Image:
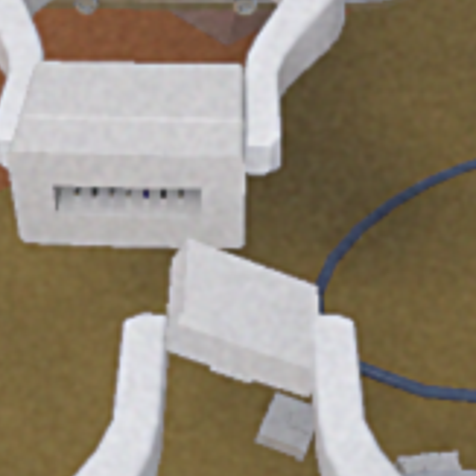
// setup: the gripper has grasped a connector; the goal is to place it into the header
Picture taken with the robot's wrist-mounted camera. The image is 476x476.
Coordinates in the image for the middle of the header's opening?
(127, 202)
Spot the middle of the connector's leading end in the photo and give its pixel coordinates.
(245, 272)
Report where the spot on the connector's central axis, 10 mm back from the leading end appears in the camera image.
(245, 324)
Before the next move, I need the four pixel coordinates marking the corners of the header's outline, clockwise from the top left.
(52, 185), (201, 188), (202, 218), (56, 214)
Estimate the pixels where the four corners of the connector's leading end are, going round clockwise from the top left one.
(188, 236), (316, 284), (298, 305), (172, 258)
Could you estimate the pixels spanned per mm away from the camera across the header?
5.1
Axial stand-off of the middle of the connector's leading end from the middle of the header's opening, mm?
7.2 mm
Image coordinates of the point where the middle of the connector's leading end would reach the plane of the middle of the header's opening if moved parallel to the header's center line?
(245, 238)
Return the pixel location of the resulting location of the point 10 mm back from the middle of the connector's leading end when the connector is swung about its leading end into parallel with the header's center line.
(245, 324)
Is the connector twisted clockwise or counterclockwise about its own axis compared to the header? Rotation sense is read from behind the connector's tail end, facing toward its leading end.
Clockwise
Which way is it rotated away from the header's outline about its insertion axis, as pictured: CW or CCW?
CW
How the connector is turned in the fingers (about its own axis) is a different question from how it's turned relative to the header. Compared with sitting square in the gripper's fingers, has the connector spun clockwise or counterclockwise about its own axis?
Clockwise
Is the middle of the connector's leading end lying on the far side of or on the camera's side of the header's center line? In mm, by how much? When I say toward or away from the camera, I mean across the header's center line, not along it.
5.6 mm to the far side
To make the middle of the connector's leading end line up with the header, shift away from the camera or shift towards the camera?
Towards
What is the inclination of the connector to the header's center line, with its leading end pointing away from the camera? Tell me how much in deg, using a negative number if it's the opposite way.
0
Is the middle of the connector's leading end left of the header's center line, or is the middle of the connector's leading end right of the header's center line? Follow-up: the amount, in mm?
17.3 mm right
